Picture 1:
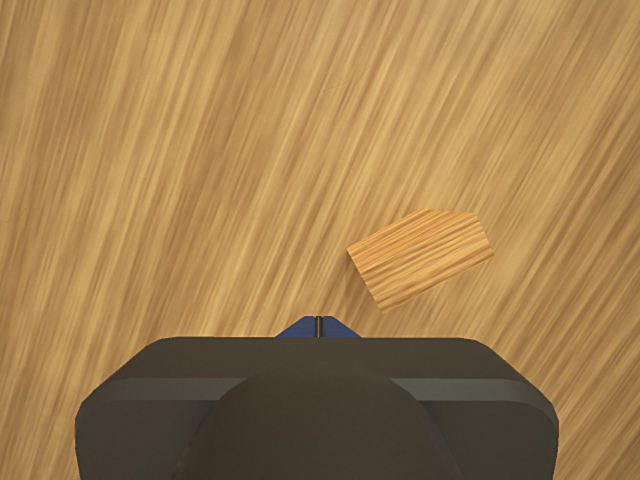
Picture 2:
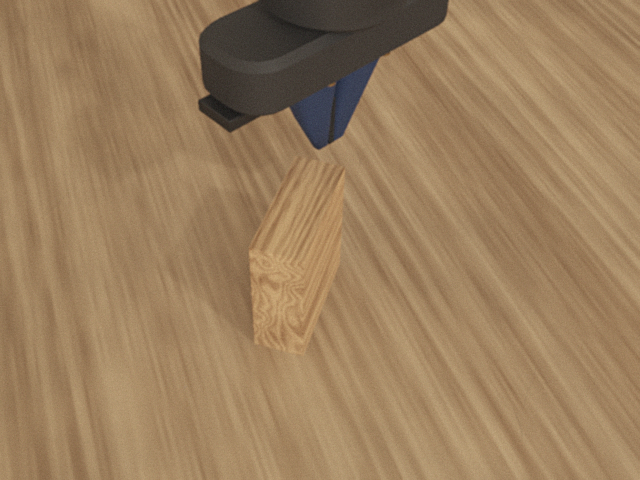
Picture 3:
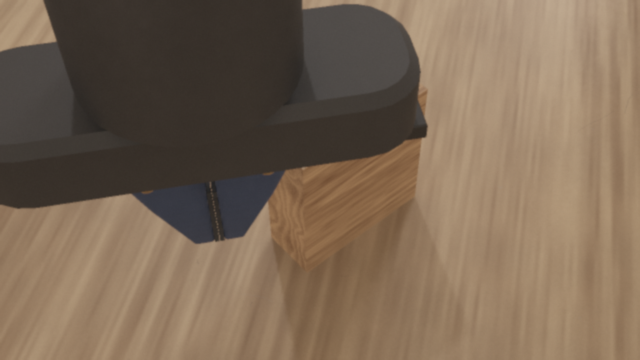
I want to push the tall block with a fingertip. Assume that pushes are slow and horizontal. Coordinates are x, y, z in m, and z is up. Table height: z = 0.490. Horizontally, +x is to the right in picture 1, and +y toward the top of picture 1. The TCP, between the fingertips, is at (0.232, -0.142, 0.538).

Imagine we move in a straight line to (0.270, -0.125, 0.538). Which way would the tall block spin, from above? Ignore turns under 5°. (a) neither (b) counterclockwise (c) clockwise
b

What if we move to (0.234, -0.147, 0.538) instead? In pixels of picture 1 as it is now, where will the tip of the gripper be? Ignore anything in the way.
(322, 329)

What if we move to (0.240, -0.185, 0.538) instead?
(332, 389)
